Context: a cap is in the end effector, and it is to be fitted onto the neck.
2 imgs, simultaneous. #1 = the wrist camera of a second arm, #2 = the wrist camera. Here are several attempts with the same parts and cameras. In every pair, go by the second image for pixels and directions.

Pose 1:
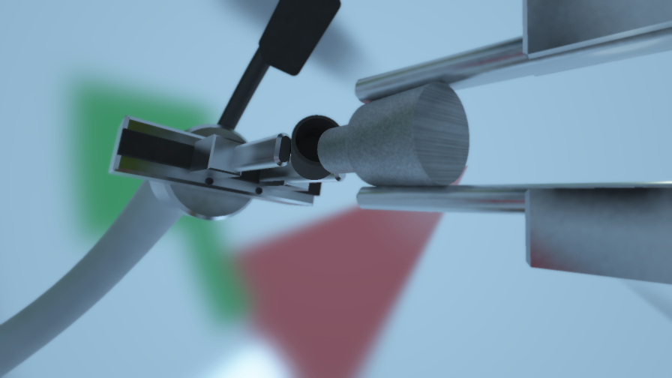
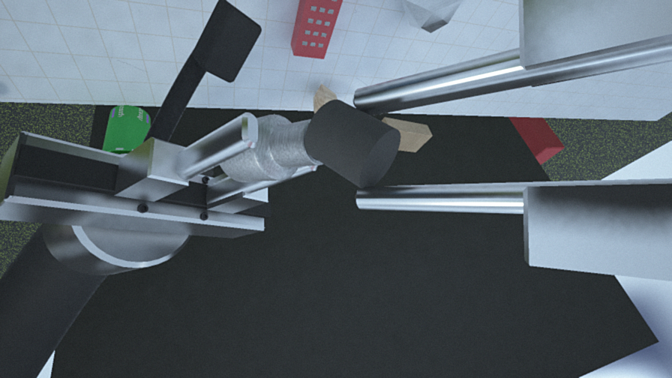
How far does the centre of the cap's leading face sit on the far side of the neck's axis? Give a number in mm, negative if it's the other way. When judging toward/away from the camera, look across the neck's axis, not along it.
-3.8
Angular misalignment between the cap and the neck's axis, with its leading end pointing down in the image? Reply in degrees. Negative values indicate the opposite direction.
-33

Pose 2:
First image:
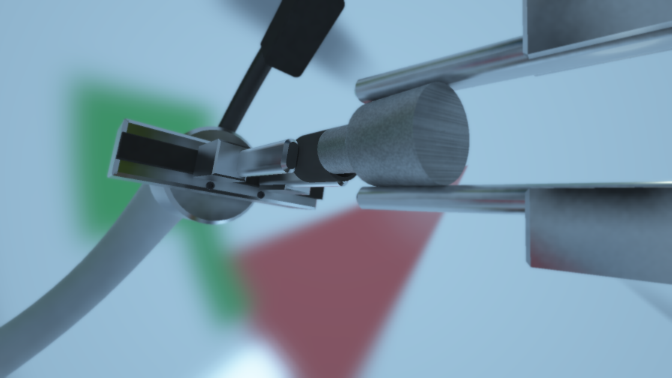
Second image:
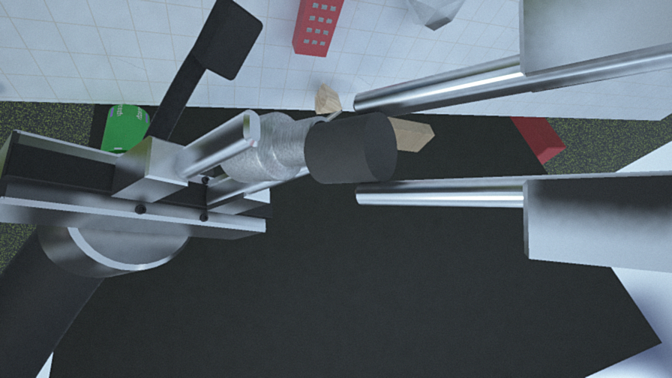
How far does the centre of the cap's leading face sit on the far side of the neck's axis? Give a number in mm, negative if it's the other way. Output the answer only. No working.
-1.1
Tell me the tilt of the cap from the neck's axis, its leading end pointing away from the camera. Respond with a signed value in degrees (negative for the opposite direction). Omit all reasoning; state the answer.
0
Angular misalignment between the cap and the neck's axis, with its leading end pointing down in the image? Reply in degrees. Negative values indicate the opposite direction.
0

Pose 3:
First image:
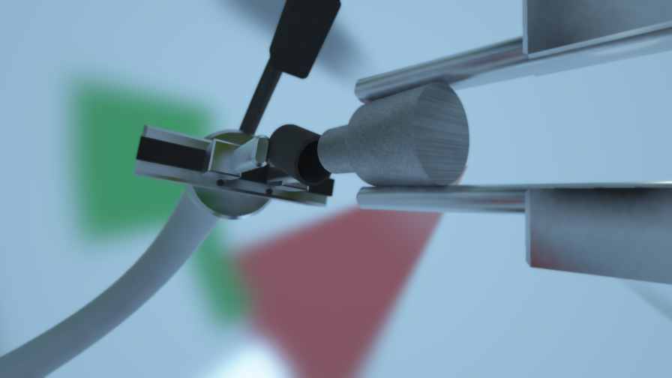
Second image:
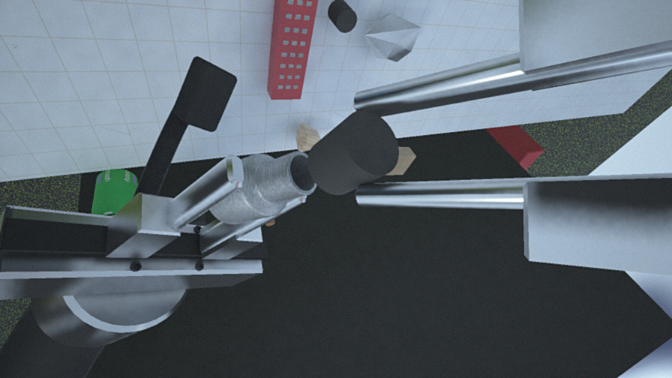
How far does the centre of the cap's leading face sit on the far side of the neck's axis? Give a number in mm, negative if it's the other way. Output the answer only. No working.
2.9
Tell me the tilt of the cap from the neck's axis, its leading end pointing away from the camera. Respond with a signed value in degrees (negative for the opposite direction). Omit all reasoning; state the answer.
19
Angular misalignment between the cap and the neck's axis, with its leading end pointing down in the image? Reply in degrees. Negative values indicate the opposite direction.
9

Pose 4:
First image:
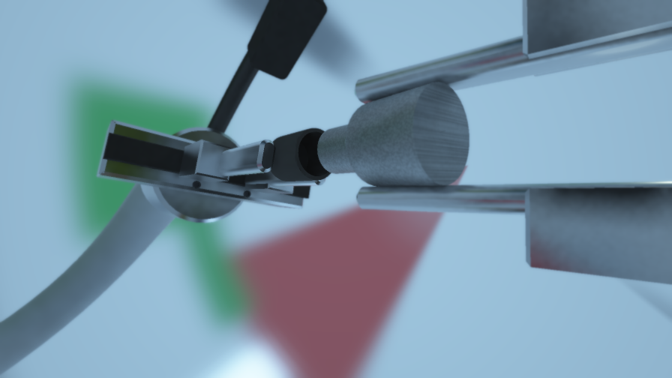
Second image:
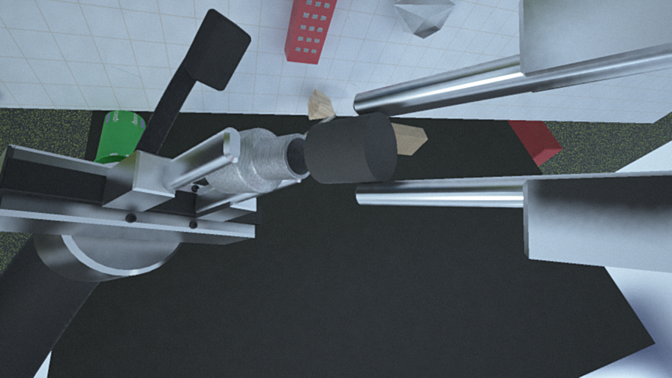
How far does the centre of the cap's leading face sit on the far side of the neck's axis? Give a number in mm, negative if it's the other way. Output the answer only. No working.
0.0
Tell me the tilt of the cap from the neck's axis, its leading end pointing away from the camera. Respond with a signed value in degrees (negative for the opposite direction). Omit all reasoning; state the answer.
0
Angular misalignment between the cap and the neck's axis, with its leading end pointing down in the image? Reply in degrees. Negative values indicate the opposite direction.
0

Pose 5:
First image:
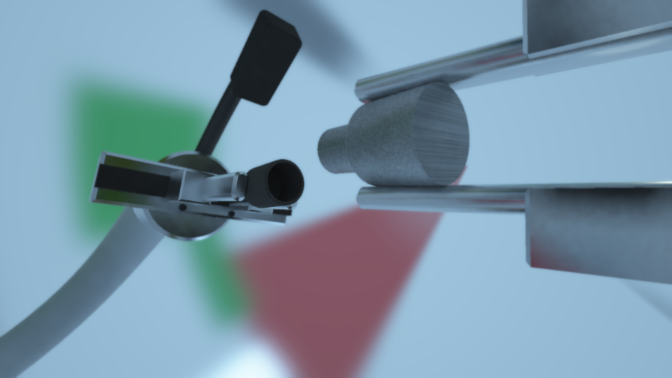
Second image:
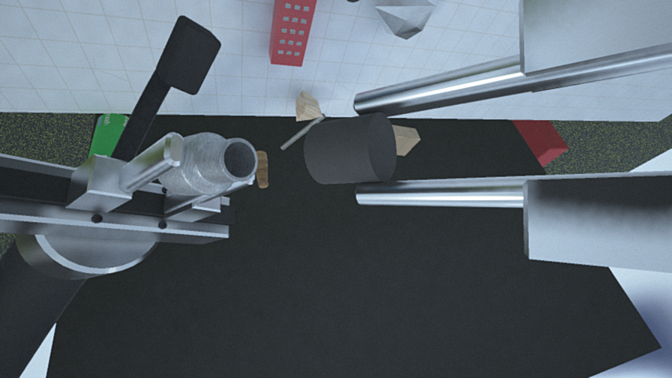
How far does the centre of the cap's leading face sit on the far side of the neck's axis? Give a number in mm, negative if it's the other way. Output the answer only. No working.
11.3
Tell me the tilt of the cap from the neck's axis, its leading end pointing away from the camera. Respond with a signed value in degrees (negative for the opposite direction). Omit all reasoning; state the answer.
-6
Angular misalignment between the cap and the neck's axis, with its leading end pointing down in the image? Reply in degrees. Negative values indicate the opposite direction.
-1
